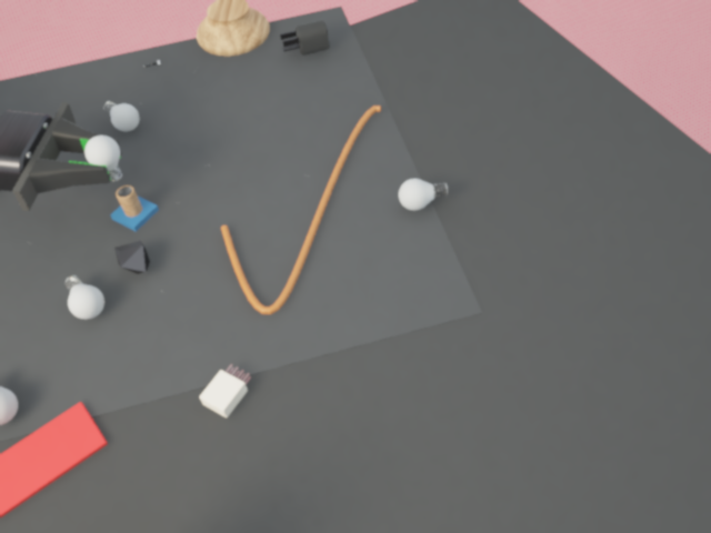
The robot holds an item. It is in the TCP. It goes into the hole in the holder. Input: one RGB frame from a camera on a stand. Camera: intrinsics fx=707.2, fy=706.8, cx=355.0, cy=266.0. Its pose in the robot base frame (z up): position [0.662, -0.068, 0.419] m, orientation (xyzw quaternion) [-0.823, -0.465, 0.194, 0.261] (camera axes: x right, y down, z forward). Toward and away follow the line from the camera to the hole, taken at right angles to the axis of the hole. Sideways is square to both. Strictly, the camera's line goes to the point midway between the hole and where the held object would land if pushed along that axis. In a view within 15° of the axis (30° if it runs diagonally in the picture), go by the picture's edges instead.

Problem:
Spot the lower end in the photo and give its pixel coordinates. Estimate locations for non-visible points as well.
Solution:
(115, 176)
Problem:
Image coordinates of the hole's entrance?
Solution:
(124, 191)
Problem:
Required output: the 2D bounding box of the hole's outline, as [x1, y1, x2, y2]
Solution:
[117, 186, 132, 197]
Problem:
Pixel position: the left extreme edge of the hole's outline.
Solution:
(117, 194)
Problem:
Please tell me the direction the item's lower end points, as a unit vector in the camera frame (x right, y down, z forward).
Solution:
[0.11, 0.61, 0.78]
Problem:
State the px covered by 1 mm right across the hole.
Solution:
1.2
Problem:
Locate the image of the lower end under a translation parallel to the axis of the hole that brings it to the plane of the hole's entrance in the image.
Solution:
(122, 191)
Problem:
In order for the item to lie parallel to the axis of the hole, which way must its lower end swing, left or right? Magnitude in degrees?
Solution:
left, 2°
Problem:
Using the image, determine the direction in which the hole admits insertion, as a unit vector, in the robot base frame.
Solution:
[0.00, 0.00, -1.00]
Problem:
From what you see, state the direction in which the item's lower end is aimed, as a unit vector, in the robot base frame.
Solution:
[0.02, 0.03, -1.00]
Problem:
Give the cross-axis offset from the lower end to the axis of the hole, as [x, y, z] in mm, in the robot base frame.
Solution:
[1.1, 1.5, 0.0]
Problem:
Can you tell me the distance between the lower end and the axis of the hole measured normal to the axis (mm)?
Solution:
2 mm
